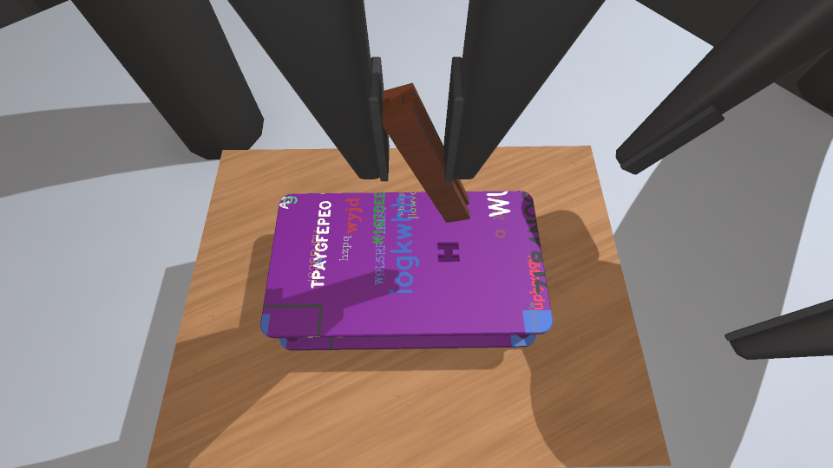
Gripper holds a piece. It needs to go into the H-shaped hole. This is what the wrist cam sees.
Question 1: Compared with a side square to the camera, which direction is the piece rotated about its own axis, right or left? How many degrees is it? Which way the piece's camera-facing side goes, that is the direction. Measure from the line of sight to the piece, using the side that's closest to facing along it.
23° left
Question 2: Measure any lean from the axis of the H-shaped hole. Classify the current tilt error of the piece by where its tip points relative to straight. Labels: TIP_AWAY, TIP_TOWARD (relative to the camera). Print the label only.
TIP_AWAY
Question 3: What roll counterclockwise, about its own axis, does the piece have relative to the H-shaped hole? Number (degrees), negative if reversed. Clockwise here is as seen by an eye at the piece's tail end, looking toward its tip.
-1
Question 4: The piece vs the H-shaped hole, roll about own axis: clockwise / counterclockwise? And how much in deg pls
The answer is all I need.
1° clockwise
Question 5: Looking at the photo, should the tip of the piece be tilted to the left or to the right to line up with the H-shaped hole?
To the left.
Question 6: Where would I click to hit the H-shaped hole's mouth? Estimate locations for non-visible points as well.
(448, 251)
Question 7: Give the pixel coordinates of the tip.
(457, 210)
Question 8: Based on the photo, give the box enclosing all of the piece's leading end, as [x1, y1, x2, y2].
[445, 198, 470, 222]
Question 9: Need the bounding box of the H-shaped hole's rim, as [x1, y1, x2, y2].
[437, 242, 458, 261]
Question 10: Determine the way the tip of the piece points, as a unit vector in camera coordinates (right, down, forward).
[0.34, 0.40, 0.85]
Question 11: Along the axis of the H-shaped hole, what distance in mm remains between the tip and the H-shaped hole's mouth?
35 mm
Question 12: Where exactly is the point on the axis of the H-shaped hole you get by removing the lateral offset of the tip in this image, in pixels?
(455, 208)
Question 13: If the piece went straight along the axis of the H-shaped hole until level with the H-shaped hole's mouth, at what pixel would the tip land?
(449, 253)
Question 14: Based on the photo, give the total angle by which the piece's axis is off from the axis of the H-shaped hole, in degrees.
20
